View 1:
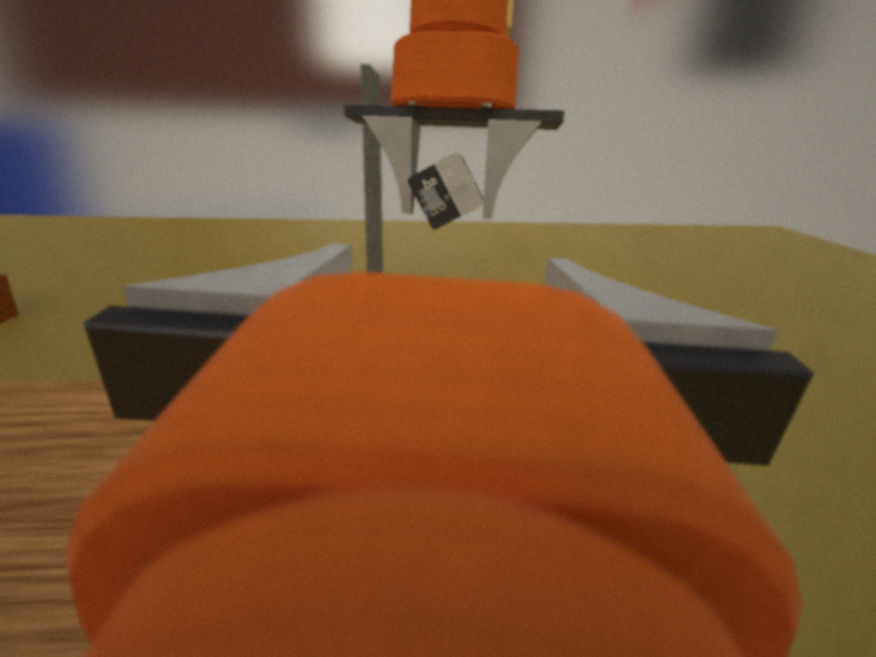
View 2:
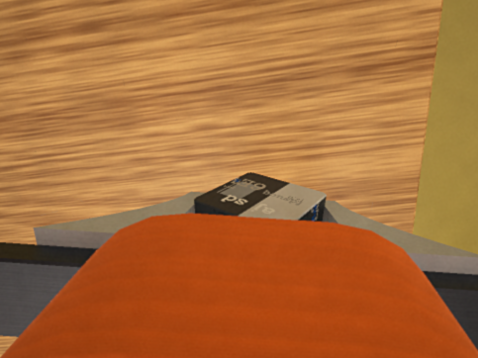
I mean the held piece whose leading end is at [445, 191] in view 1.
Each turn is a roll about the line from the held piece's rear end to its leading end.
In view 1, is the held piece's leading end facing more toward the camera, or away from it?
toward

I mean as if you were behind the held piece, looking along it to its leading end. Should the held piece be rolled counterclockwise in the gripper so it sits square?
yes

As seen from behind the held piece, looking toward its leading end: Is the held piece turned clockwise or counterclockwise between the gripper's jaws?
clockwise

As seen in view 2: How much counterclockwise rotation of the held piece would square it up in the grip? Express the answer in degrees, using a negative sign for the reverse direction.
31
